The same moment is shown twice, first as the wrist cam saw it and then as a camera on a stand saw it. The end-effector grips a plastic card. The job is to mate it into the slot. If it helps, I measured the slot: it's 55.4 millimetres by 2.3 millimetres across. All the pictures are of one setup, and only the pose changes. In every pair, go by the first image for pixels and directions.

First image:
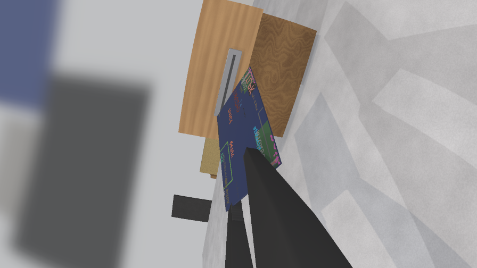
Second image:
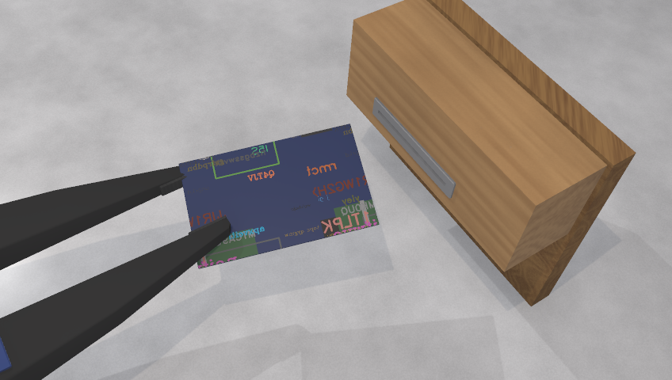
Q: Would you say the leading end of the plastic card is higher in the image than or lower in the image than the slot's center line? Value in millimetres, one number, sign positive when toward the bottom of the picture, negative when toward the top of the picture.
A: 1

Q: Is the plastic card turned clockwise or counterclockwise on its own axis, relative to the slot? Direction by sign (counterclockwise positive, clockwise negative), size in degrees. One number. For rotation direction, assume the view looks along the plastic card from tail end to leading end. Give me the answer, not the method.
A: -14

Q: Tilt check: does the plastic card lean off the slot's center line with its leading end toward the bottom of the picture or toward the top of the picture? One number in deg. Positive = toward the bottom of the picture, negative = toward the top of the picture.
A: -21
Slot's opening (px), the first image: [227, 84]
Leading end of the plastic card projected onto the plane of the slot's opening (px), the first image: [230, 85]
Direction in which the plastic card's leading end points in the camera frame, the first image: [-0.12, -0.73, 0.67]

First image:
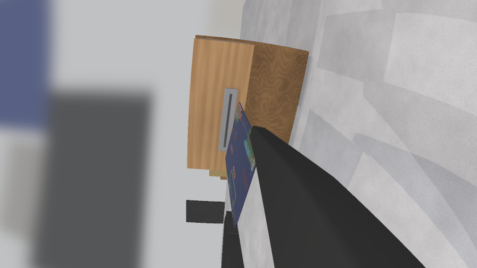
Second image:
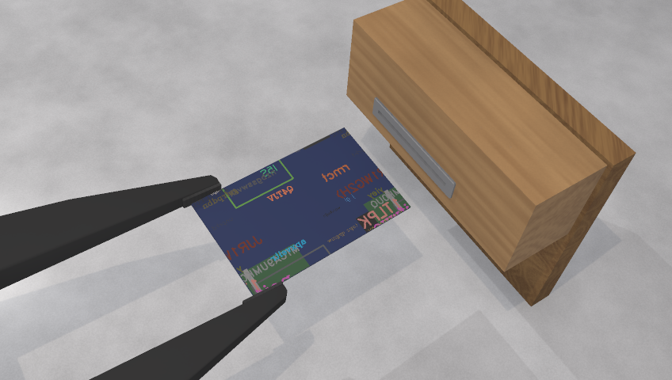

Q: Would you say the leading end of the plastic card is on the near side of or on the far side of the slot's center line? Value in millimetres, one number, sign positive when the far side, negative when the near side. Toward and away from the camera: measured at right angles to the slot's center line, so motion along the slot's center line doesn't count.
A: 1

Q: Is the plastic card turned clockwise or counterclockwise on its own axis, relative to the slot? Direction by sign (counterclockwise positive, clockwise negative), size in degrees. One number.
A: -6

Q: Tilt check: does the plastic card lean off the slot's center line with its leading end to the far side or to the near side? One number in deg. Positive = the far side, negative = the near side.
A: 3
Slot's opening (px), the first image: [227, 121]
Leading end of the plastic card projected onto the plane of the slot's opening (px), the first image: [230, 122]
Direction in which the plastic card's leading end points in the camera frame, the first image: [-0.11, -0.40, 0.91]

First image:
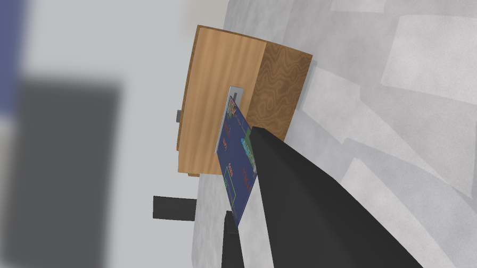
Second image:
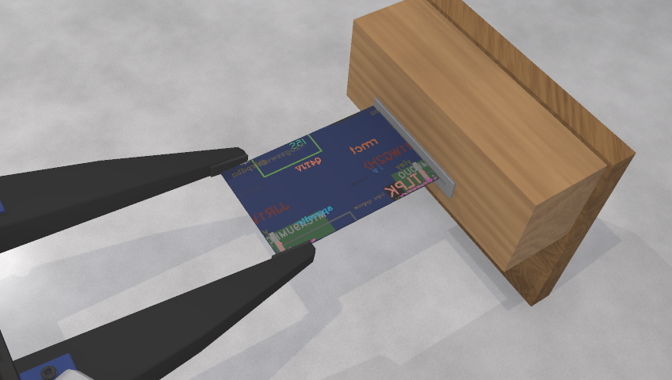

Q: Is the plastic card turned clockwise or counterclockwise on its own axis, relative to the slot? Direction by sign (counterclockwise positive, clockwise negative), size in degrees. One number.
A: 0

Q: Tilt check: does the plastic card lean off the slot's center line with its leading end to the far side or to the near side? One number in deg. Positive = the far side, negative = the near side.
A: 0
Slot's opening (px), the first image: [228, 123]
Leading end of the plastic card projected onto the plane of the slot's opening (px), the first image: [222, 124]
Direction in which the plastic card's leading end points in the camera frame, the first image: [-0.21, -0.46, 0.86]
